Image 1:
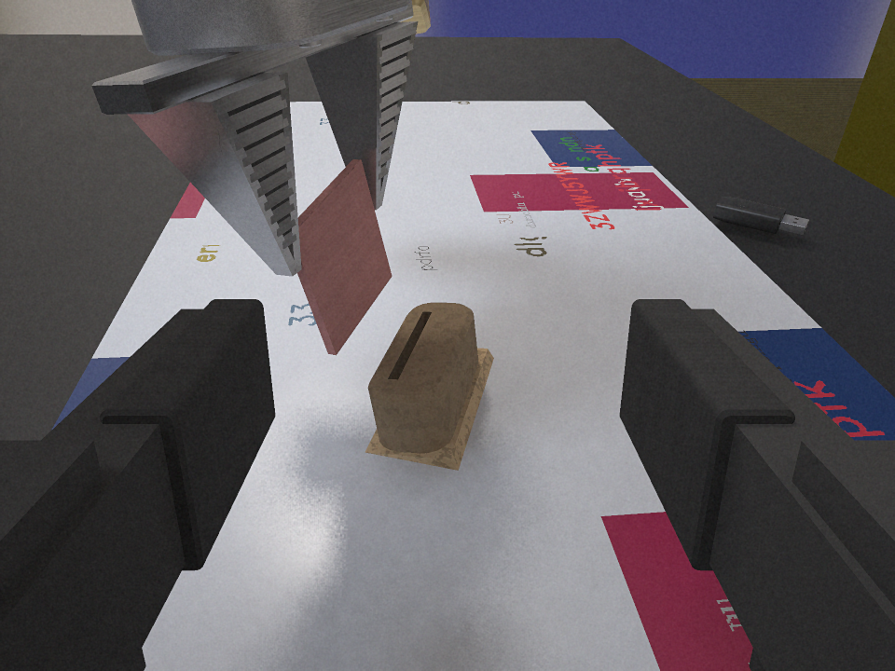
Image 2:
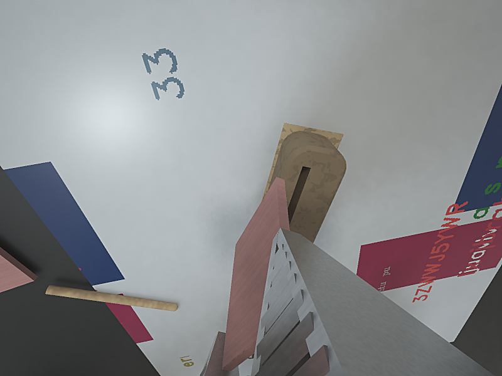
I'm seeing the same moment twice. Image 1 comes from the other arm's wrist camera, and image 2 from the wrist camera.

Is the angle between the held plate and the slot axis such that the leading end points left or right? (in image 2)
Right
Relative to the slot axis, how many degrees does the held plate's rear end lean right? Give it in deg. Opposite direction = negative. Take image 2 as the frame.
-4.0
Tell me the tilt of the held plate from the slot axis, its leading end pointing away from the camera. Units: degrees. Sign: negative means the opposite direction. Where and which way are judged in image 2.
-9.6
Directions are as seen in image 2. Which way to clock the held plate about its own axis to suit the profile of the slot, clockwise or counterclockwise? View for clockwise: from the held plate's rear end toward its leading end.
Counterclockwise
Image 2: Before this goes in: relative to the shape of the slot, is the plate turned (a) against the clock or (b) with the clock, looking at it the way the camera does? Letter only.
b
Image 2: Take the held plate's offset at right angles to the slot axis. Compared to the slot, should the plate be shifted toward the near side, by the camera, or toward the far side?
Toward the far side, 6.3 mm.
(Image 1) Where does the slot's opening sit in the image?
[411, 343]
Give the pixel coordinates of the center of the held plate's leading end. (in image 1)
[362, 313]
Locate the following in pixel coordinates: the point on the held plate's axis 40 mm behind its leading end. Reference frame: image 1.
[328, 206]
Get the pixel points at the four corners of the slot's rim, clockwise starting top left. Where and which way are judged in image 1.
[422, 311], [432, 312], [398, 379], [387, 379]
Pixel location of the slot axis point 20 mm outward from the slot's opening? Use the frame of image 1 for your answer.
[402, 288]
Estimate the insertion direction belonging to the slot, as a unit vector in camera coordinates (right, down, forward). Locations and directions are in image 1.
[0.11, 0.84, 0.53]
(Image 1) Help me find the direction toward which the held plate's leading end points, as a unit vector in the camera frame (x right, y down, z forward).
[0.15, 0.73, 0.66]
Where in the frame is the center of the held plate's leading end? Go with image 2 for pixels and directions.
[256, 215]
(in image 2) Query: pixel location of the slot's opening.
[291, 208]
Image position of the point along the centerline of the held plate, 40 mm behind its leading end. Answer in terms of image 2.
[253, 331]
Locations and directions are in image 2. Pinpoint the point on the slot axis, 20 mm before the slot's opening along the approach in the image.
[299, 241]
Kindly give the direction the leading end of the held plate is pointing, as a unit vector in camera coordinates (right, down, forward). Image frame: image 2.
[0.04, -0.64, 0.77]
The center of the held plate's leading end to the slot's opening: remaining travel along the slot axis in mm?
10.4 mm
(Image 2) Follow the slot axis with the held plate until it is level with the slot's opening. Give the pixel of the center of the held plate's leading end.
[256, 201]
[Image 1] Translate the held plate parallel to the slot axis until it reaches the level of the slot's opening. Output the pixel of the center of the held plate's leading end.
[367, 340]
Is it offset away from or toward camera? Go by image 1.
Away
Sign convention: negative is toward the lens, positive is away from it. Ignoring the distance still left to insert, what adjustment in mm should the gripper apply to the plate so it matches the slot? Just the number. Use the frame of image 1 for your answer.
-6.7
